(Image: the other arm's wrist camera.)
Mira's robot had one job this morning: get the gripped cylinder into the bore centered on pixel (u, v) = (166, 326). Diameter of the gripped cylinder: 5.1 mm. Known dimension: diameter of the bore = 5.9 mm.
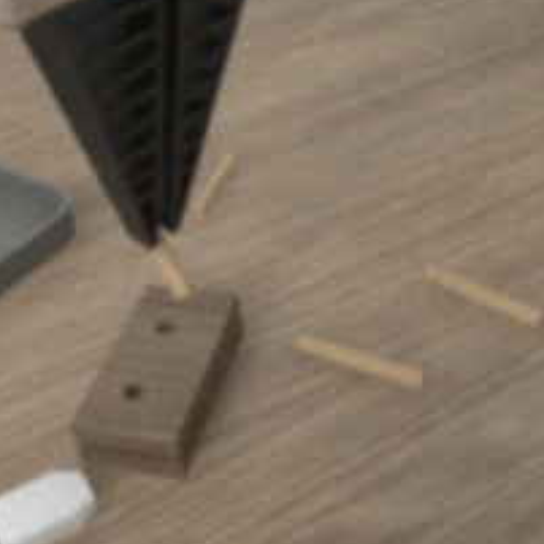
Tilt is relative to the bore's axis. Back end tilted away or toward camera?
away
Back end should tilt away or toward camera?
toward
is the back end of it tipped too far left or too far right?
left
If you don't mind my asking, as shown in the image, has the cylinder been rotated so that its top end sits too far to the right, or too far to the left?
Its top end sits 17° too far to the left.
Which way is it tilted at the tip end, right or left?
right
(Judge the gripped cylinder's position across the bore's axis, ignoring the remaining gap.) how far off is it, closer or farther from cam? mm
closer, 8.6 mm
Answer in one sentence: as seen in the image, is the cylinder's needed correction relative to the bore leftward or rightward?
Its needed correction is leftward.
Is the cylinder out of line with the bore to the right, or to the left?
right
